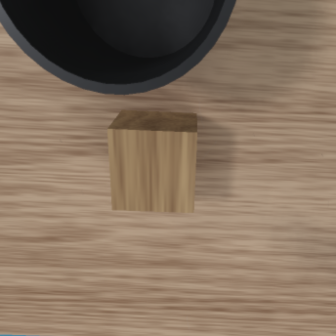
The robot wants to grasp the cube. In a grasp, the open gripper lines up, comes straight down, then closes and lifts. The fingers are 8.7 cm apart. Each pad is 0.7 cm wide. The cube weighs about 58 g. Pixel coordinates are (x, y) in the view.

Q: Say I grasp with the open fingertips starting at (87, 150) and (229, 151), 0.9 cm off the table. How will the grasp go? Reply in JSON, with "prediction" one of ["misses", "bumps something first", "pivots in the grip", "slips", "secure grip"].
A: {"prediction": "secure grip"}
